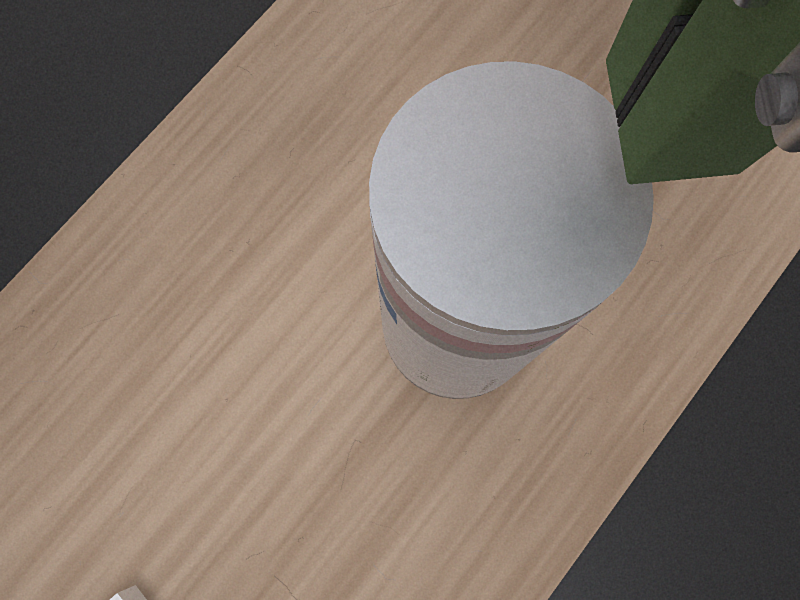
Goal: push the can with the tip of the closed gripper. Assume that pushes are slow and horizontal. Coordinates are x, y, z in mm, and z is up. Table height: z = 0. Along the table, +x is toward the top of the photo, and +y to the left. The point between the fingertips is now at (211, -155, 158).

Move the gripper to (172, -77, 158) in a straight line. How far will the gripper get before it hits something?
All the way
